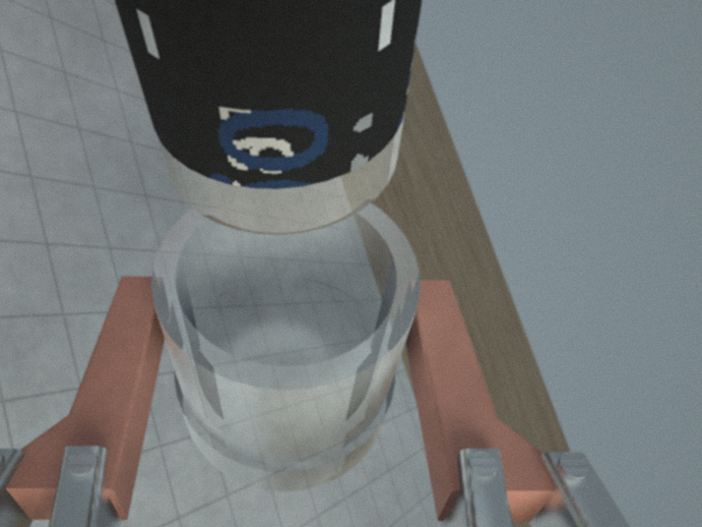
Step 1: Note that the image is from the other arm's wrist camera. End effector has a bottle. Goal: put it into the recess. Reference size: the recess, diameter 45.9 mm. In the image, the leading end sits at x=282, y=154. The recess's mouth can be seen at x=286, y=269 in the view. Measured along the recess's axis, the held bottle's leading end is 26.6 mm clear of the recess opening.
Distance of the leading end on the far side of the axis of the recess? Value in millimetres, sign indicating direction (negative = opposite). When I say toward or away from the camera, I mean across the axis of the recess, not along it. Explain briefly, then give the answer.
Leading end at x=282, y=154, recess at x=286, y=269
Gap along the axis ≈ 26.6 mm
Pushed straight in, it lands at x=282, y=254
Its miss has a component of 14.7 px to the far side
Scale that way ≈ 3.67 px/mm
Offset = 14.7 / 3.67 = 4.0 mm
Answer: 4.0
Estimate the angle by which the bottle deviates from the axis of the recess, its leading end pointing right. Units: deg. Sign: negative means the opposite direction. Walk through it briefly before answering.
Leading end at x=282, y=154
20 mm back along its center line: x=274, y=46
If it were straight, that would be at x=282, y=43
The difference has a component of 7.8 px left
At about 6.97 px/mm, that's 7.8 / 6.97 = 1.1 mm
Its back end leans asin(1.1 / 20) = 3° that way, so its leading end points right
Answer: 3
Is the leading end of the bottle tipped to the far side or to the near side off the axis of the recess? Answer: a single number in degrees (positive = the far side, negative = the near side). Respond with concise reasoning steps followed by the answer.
If it were straight, the bottle would be seen about 51° from end-on
It's seen about 48° from end-on
Its back end leans 51 - 48 = 3° to the near side, so its leading end points to the far side
Answer: 3
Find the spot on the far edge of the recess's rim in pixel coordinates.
x=287, y=192
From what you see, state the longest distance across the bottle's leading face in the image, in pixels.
204
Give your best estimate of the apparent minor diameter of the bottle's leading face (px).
142
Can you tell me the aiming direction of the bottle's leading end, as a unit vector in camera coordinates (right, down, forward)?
[0.03, 0.54, 0.84]
